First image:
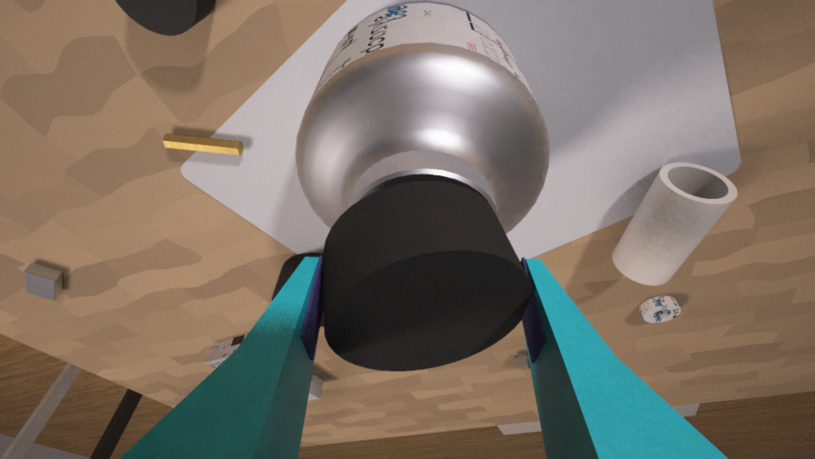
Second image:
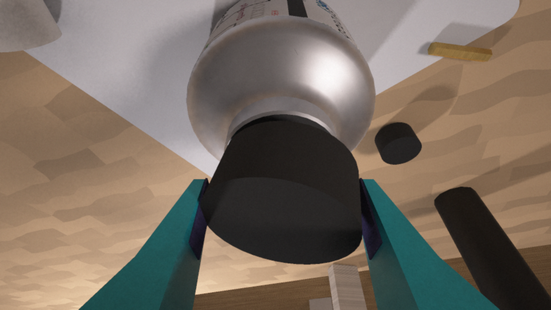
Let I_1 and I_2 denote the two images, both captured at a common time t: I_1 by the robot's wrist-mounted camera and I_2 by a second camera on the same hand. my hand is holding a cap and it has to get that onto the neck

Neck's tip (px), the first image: [422, 233]
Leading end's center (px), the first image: [413, 251]
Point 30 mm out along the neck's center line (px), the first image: [423, 305]
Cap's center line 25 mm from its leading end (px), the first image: [428, 314]
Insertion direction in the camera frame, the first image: [0.02, -0.71, 0.71]
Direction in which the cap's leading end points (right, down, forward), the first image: [-0.17, -0.69, 0.71]
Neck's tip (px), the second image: [281, 159]
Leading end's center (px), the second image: [288, 174]
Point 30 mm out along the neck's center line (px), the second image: [283, 215]
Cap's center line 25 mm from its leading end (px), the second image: [278, 223]
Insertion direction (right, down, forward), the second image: [0.00, -0.70, 0.71]
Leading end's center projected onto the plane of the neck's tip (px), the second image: [287, 160]
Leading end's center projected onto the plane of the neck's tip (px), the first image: [413, 233]

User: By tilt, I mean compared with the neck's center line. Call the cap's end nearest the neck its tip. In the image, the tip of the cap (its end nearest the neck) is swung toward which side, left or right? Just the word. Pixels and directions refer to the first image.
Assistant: left

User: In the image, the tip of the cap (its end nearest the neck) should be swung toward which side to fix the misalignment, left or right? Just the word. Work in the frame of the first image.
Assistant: right
